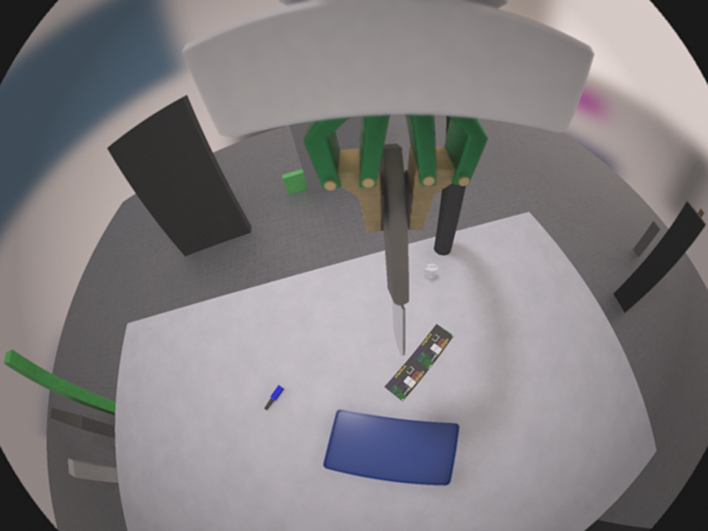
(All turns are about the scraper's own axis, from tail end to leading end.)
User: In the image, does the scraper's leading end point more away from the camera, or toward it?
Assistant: away
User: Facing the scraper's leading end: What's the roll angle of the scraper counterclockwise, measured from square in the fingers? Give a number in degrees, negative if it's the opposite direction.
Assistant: -9
